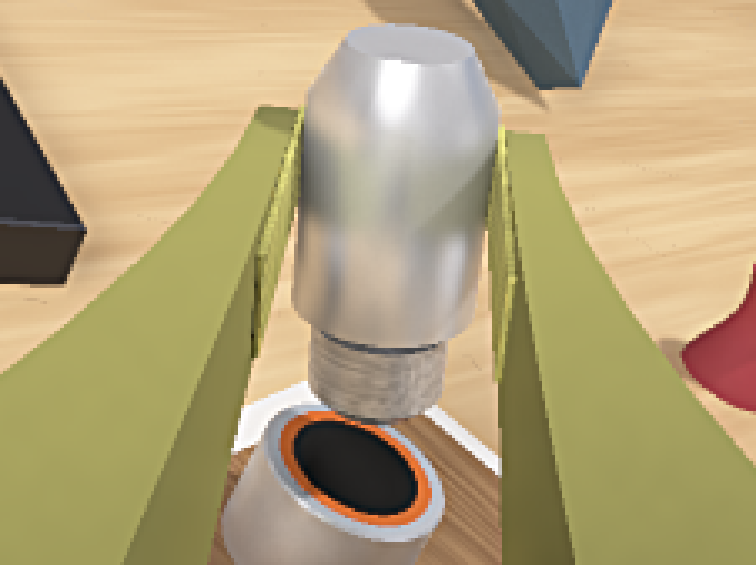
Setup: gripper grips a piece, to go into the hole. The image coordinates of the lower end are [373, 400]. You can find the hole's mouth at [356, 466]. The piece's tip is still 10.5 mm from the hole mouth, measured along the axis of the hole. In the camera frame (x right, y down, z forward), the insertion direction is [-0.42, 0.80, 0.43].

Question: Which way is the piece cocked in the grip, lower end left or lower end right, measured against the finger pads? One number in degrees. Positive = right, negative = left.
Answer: 0
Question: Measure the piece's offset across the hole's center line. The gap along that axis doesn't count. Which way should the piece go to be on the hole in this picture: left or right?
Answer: right
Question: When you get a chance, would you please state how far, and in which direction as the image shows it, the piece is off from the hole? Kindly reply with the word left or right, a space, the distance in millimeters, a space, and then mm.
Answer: left 2.1 mm
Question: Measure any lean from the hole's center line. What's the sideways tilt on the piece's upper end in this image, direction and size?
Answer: Left, 19°
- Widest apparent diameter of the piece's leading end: 94 px
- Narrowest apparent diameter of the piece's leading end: 48 px
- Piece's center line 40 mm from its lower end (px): [403, 105]
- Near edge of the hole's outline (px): [336, 502]
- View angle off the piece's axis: 59°
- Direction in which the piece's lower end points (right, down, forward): [-0.10, 0.91, 0.40]
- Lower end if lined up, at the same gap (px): [388, 406]
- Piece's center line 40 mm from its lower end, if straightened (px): [512, 141]
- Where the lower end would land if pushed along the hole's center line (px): [340, 460]
